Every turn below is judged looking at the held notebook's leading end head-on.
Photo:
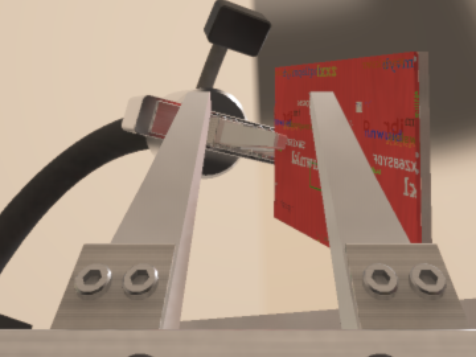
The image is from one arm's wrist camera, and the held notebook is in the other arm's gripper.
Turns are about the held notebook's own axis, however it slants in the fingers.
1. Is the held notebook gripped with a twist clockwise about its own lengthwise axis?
No
